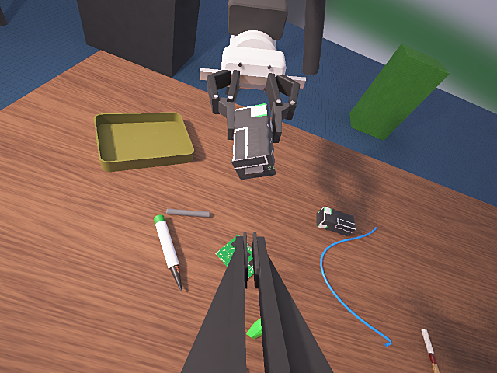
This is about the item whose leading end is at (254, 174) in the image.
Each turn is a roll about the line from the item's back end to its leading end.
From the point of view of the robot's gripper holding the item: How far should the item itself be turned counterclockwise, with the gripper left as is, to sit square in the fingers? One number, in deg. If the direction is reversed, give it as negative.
+19

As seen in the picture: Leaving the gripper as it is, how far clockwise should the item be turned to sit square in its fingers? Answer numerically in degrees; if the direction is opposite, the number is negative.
+19

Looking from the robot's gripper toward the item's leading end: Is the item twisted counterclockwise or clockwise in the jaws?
Clockwise
